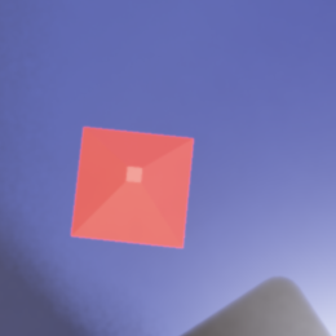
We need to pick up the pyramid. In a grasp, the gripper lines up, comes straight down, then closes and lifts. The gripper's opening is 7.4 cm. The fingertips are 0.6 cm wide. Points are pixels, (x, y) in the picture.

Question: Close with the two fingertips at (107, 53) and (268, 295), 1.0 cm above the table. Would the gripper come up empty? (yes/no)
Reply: yes
